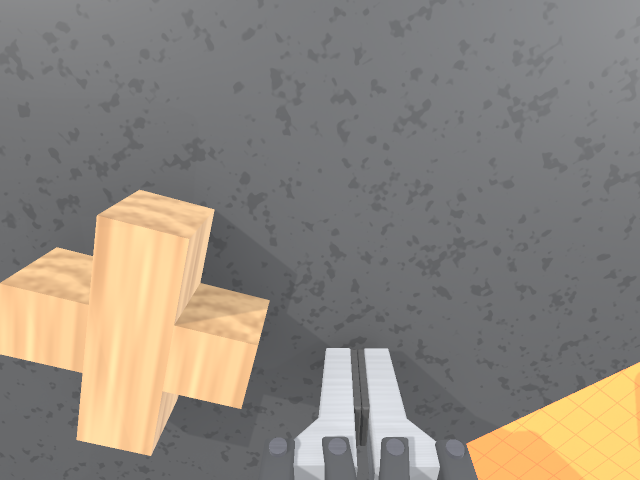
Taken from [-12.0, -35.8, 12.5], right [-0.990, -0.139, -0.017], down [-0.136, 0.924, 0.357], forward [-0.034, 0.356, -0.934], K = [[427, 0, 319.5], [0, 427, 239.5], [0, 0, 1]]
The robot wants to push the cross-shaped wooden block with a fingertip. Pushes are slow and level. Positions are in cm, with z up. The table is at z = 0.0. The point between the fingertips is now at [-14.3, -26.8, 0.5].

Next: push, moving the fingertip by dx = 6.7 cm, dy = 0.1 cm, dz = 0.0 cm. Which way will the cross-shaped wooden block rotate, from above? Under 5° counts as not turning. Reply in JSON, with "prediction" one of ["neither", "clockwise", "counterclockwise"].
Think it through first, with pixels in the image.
The push goes from [356, 367] to [159, 344].
In the image, it goes mostly left.
The center of mass is at [145, 324]. Projected to the push's height, it's at [155, 311].
The push's line passes below the center of mass.
Pushing left, below the center of mass, turns it clockwise.
Answer: {"prediction": "clockwise"}

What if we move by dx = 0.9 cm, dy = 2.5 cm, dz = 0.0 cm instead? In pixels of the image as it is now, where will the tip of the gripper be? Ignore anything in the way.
[319, 420]
